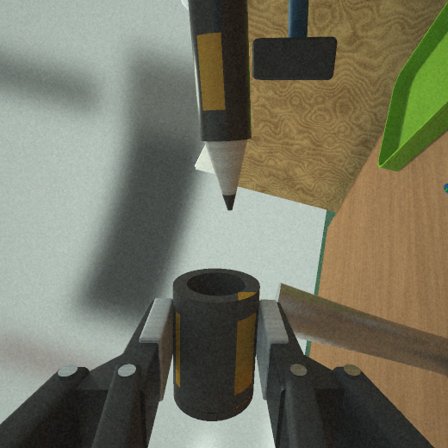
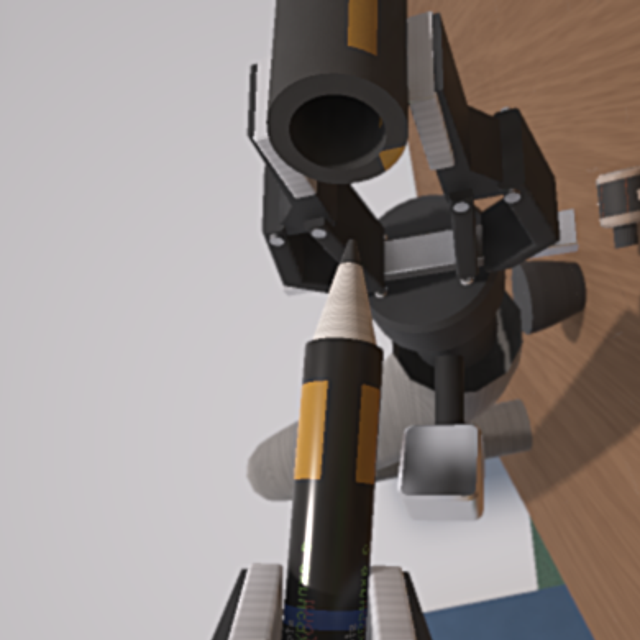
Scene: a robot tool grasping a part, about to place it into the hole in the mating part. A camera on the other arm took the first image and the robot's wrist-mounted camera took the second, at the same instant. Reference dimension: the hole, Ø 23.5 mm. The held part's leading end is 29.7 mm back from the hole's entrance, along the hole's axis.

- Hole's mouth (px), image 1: [216, 283]
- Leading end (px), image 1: [230, 209]
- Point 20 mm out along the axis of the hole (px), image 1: [218, 234]
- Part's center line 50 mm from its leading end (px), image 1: [221, 57]
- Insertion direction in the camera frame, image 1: [-0.05, 0.97, 0.23]
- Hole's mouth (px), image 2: [337, 134]
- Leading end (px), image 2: [352, 241]
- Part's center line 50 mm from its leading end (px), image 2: [336, 459]
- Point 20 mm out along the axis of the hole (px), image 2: [335, 204]
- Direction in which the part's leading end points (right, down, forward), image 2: [0.06, -0.99, 0.13]
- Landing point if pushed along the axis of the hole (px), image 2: [355, 135]
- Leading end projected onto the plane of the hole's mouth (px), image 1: [227, 284]
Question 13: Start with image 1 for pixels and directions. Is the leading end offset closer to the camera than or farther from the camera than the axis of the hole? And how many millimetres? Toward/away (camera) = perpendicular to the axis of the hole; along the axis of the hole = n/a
Closer, 1 mm
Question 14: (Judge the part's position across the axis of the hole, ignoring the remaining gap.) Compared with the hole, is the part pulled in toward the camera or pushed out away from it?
Pulled in
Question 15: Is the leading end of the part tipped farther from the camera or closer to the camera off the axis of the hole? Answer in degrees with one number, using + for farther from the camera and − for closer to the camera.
8
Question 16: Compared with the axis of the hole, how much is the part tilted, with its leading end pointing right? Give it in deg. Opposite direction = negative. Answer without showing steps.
5
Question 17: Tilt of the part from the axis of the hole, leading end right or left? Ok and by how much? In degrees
Right, 5 degrees
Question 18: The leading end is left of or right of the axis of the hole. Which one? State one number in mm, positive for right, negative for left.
4
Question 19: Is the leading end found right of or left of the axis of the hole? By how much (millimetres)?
Right, 4 mm
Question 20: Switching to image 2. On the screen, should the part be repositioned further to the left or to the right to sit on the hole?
It should be repositioned further to the left.
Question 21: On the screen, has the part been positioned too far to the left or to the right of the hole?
It has been positioned too far to the right.
